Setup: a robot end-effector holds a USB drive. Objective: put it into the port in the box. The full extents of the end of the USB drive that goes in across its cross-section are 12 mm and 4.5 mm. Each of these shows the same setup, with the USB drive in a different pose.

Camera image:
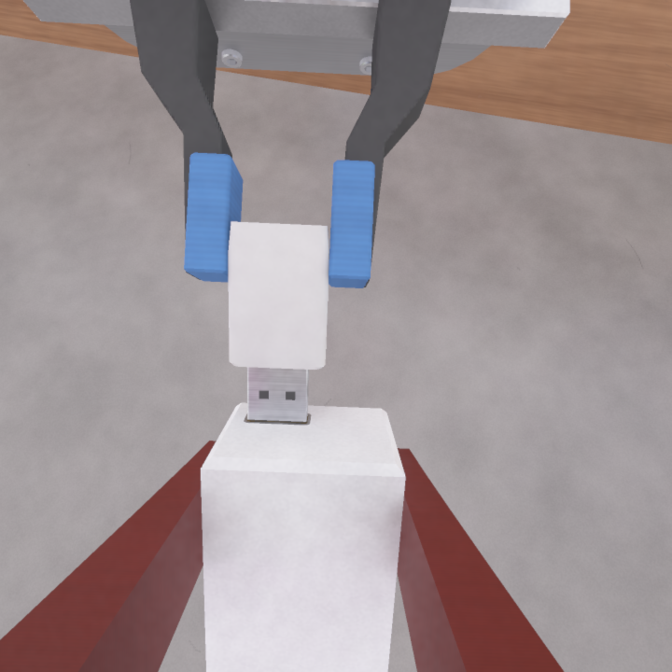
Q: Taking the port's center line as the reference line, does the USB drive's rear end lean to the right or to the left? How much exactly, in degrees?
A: 0°
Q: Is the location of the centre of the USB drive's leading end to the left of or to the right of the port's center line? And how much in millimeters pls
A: 0.0 mm
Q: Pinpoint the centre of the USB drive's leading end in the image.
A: (278, 417)

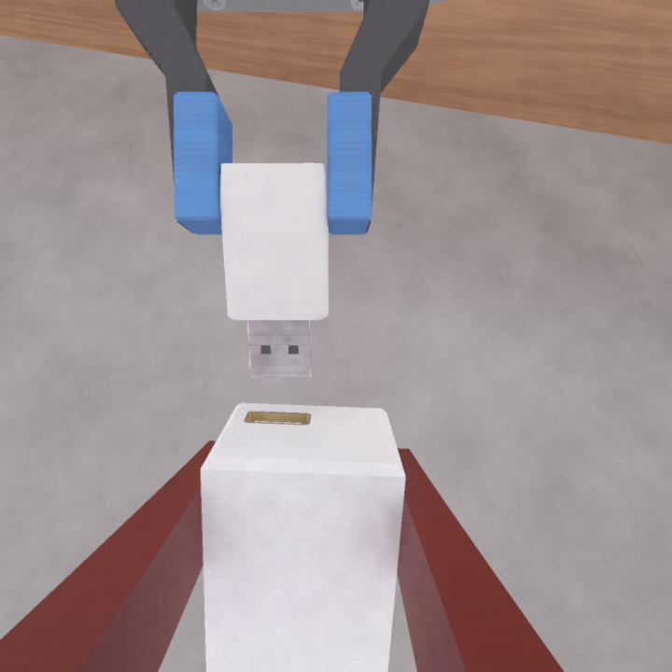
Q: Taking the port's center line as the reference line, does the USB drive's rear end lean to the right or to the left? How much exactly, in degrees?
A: 3° left
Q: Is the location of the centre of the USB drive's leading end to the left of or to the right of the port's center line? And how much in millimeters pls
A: 0.6 mm right
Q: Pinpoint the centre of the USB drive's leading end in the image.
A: (282, 373)
